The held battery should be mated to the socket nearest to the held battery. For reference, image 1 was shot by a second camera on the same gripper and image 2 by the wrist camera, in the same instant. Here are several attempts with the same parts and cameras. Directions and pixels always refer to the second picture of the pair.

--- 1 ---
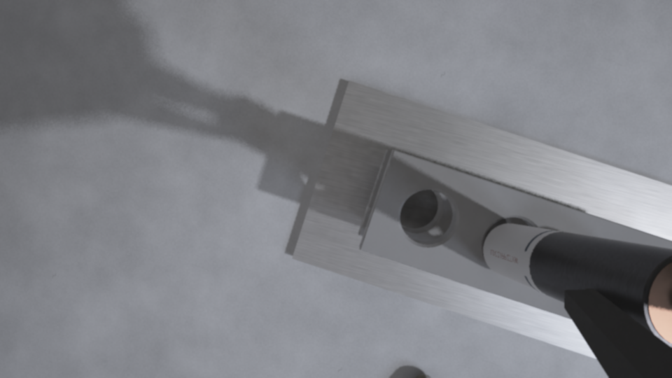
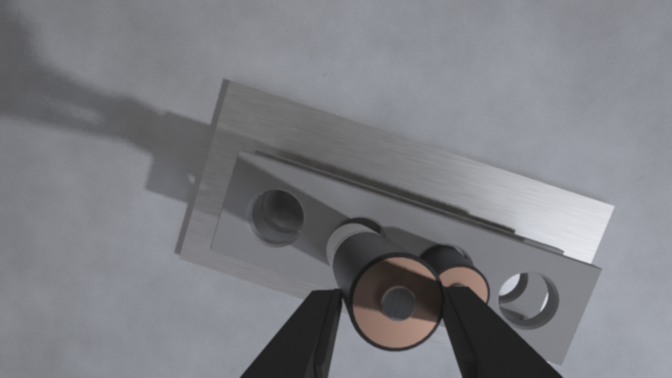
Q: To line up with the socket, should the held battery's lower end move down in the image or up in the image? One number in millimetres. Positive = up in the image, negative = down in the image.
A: 1
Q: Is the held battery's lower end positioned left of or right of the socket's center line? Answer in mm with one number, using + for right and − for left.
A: -3
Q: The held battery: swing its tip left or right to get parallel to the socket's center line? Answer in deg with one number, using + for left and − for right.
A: -7
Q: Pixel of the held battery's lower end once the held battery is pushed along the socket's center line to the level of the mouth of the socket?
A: (352, 248)
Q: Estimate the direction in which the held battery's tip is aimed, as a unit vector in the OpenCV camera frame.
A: [-0.09, 0.00, 1.00]
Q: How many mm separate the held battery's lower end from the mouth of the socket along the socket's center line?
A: 2 mm

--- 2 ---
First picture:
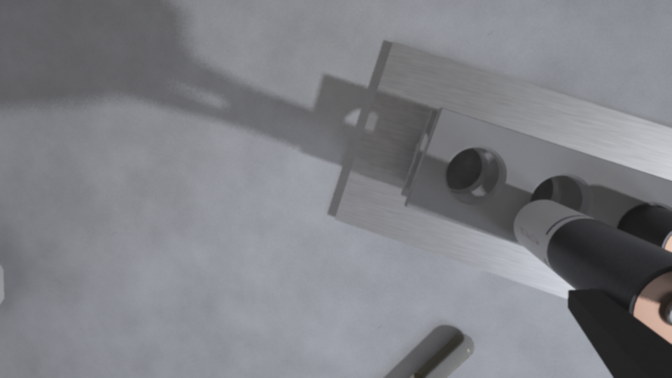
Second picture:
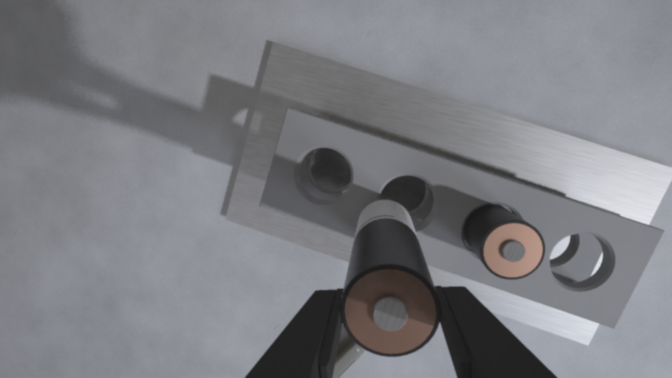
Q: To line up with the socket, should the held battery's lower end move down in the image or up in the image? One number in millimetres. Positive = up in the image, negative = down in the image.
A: 8
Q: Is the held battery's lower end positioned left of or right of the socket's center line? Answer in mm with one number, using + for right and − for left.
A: -9
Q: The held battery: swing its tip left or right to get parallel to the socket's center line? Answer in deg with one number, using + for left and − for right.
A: 0
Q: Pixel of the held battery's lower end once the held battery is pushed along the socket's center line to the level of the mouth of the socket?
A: (384, 222)
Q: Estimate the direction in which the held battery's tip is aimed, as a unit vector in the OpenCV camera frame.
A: [0.11, -0.16, 0.98]
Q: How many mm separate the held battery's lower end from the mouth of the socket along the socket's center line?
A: 5 mm
